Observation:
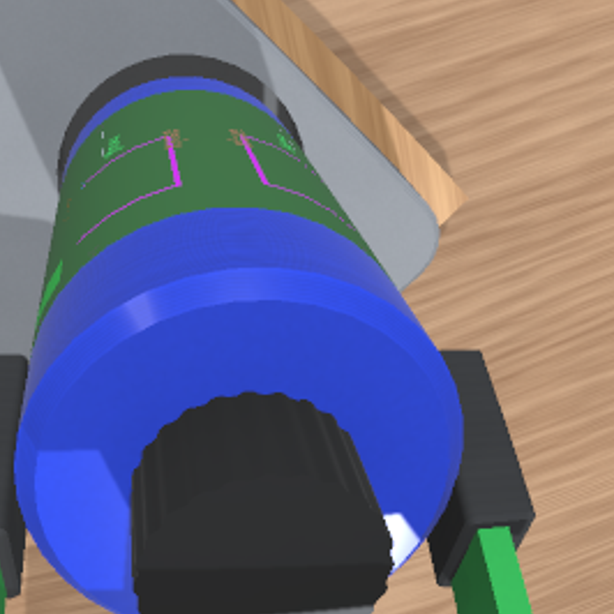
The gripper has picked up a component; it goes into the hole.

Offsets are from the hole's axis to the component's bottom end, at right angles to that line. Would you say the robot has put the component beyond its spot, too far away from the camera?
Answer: Yes

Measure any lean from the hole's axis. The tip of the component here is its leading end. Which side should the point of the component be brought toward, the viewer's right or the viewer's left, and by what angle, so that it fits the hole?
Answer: The viewer's right, 2°

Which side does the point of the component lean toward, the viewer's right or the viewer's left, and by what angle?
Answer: The viewer's left, 2°

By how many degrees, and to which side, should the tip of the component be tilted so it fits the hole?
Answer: 2° to the right
